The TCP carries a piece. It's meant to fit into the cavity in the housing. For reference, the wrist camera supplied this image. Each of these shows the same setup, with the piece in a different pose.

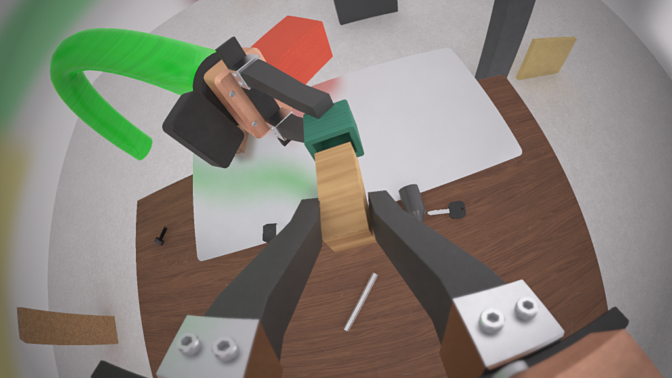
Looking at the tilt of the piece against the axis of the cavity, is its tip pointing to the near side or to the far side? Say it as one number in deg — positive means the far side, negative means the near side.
0.0
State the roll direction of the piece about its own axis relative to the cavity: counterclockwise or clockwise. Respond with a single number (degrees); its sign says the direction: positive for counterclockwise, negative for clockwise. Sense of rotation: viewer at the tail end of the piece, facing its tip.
0.0
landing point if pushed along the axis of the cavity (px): (335, 148)

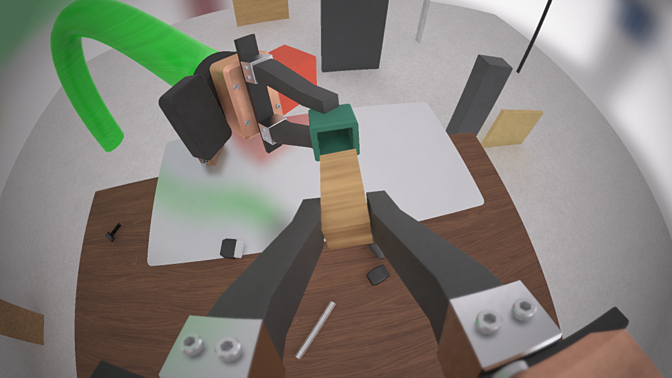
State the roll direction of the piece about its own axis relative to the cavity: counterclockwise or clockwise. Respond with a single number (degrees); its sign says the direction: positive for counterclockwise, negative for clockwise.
+5.5
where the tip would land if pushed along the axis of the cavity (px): (336, 146)

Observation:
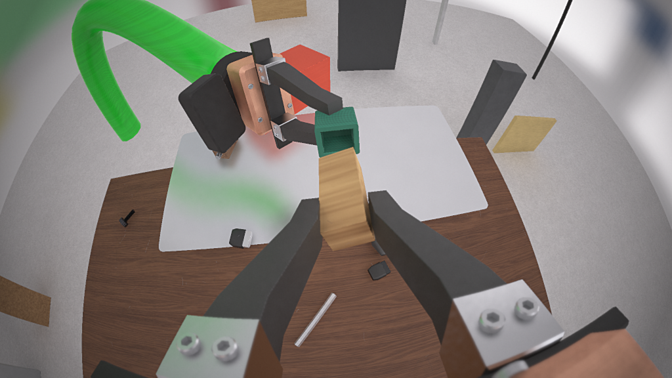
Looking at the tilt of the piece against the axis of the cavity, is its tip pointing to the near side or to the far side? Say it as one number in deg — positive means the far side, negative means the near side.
0.0
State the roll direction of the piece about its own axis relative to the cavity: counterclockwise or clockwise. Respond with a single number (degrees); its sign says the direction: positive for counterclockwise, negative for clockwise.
+14.3
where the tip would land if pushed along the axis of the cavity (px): (337, 134)

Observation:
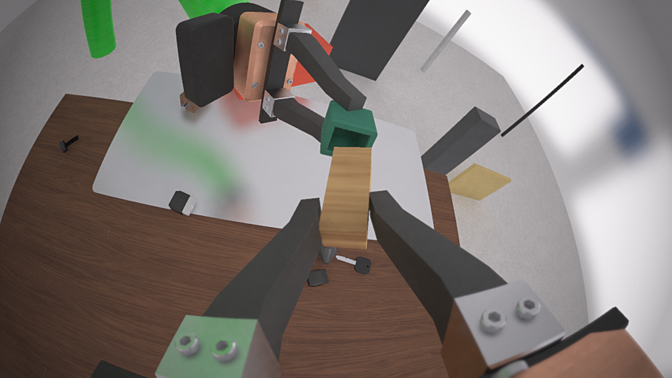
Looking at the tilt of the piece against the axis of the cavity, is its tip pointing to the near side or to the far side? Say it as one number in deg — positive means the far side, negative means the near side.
-4.7
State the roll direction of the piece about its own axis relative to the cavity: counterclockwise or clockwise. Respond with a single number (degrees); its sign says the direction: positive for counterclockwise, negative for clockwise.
+22.2
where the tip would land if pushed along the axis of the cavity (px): (352, 144)

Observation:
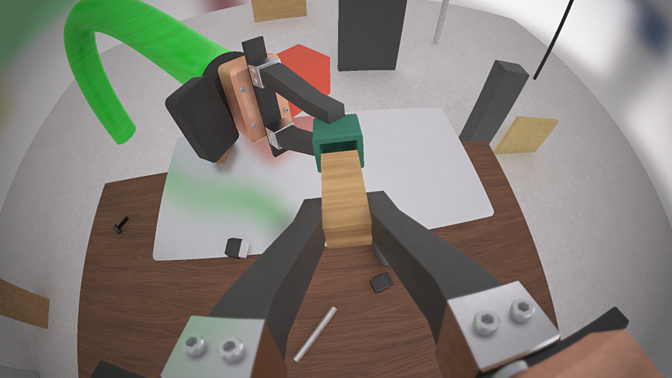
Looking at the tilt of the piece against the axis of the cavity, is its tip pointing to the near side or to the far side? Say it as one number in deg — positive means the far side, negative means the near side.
0.0
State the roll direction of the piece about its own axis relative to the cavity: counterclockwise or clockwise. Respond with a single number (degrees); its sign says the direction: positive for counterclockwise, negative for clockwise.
0.0
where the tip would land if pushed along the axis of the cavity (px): (339, 154)

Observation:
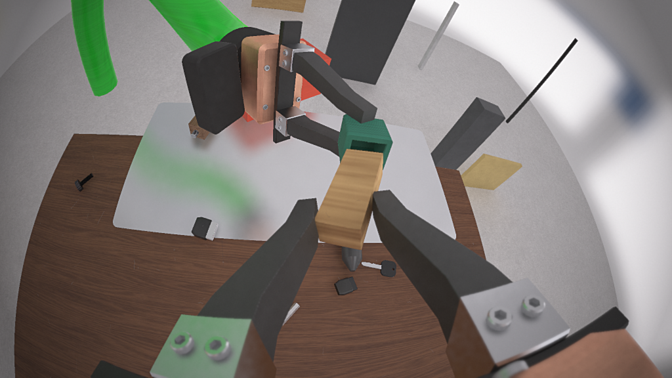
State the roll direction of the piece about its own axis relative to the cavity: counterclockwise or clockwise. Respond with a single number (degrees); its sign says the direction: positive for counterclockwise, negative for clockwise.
+15.3
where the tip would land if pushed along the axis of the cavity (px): (361, 146)

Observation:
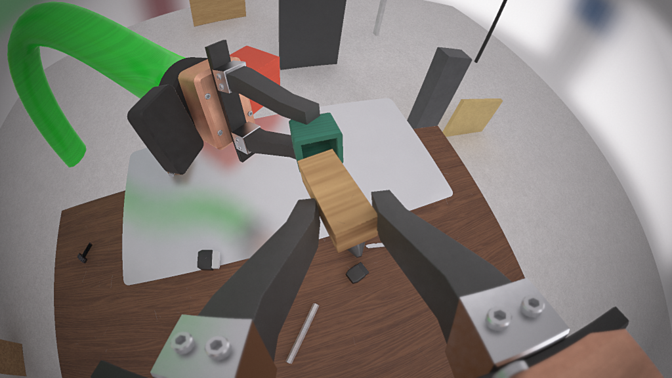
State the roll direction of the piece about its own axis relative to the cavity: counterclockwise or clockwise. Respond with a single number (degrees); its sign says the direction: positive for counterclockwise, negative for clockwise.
+3.0
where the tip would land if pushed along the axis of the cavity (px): (312, 151)

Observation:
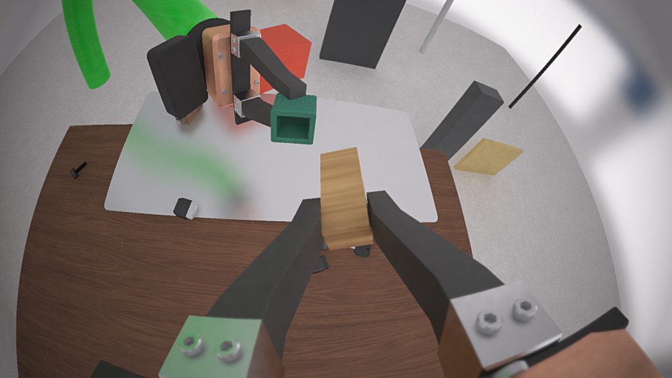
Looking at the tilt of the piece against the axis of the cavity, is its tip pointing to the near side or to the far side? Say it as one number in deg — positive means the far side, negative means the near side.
0.0
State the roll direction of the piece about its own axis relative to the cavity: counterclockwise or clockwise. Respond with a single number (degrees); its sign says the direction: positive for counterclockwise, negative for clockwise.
+21.0
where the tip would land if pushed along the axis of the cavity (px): (338, 129)
